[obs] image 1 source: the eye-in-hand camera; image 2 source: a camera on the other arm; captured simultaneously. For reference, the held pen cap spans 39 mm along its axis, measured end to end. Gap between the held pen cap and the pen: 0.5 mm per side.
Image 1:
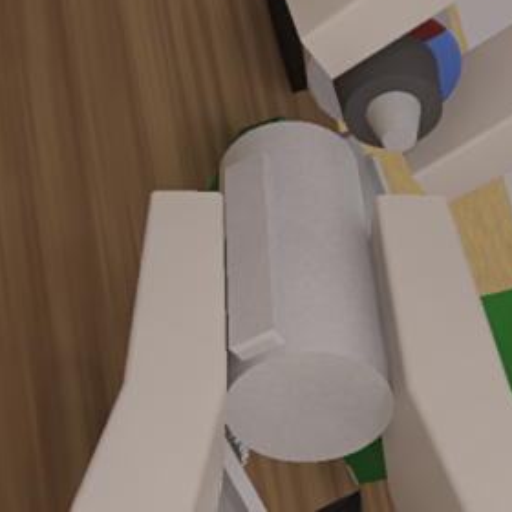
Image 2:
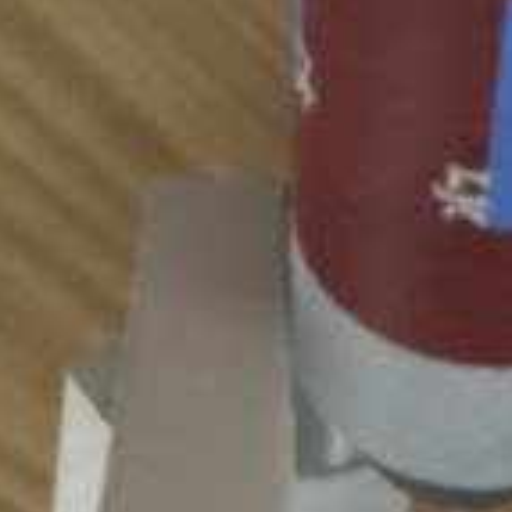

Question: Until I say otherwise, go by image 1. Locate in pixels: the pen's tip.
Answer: (399, 139)
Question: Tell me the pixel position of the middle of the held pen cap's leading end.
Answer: (288, 173)
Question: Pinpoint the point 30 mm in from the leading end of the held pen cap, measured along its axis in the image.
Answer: (302, 343)
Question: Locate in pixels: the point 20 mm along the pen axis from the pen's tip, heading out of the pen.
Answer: (422, 245)
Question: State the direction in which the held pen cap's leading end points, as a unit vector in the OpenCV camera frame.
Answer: [0.01, -0.58, 0.81]
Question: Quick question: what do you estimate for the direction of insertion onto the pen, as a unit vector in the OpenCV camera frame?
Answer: [-0.02, -0.63, 0.78]
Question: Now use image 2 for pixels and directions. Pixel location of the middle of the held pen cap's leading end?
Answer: (303, 370)
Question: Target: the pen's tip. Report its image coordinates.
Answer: (455, 466)
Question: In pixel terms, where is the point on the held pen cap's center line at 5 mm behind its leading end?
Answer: (297, 410)
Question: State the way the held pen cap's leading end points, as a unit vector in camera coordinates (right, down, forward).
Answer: [0.06, -0.72, -0.69]
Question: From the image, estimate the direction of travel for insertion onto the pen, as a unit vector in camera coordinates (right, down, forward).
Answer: [0.00, -0.72, -0.70]
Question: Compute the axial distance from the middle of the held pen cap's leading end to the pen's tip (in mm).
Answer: 7 mm
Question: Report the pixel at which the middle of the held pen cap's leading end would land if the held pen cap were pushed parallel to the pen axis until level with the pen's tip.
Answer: (306, 308)
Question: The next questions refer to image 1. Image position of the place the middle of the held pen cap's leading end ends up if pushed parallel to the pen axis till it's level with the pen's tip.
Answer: (283, 137)
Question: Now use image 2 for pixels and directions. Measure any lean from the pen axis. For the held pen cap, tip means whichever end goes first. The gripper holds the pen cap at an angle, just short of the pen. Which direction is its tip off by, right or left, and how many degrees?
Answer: Right, 4 degrees
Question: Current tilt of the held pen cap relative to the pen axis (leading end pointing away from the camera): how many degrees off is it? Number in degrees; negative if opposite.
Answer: 1
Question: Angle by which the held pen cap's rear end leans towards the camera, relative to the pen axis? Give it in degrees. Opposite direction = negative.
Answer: 1
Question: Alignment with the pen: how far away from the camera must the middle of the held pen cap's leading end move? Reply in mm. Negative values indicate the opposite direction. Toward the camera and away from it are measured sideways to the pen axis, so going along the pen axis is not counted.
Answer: -12
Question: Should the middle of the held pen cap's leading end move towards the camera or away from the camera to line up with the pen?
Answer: towards
